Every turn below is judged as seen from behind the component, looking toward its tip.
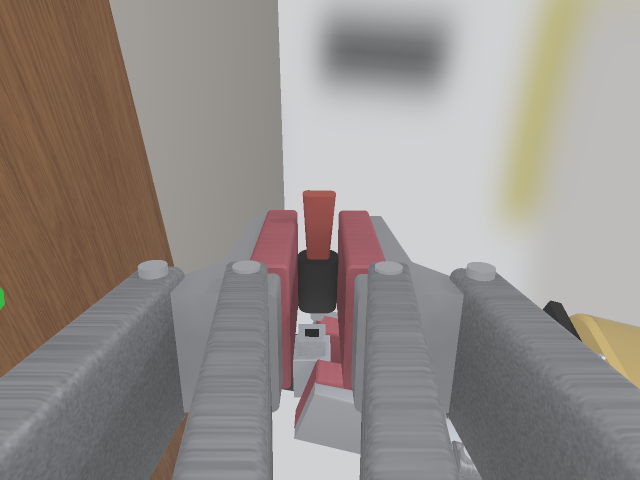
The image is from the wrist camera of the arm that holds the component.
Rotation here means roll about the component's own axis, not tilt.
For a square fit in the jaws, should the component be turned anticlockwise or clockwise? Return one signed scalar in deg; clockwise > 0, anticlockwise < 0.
0

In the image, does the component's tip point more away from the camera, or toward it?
Away
